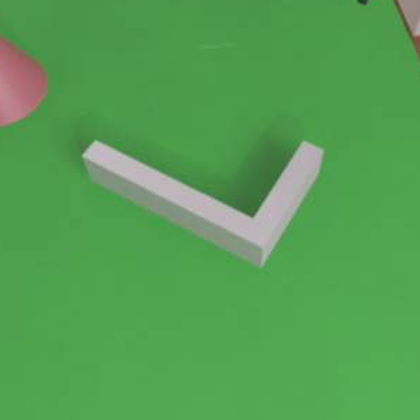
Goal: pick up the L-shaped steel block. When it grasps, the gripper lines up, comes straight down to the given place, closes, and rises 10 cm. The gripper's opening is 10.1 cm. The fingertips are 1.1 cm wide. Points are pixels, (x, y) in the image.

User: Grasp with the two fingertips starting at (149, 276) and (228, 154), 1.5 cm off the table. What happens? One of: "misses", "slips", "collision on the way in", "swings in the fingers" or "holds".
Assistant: holds
